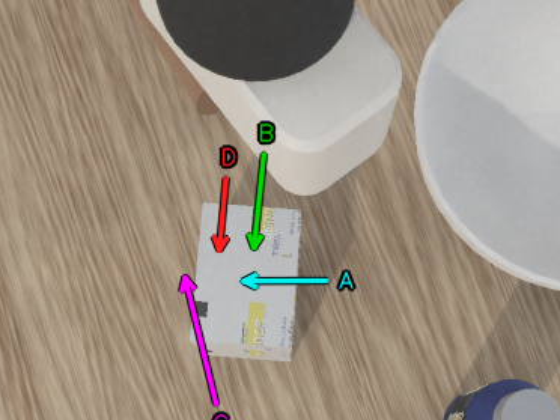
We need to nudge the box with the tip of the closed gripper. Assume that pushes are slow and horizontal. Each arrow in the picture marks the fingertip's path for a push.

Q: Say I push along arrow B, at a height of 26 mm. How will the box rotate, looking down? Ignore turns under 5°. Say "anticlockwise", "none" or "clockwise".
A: none
